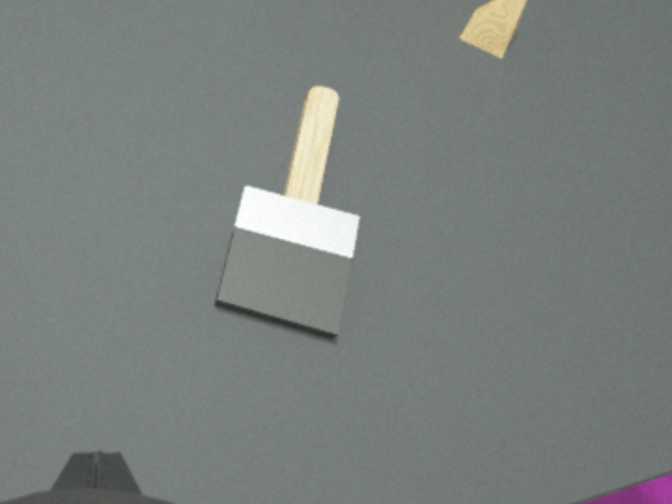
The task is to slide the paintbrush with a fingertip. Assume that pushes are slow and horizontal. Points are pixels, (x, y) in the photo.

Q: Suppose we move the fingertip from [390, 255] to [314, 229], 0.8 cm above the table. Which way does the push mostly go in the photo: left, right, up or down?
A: left

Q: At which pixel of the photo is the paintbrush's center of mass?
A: [294, 223]

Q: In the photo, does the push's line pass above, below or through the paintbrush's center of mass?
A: Through it

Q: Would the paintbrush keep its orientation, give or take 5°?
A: Yes
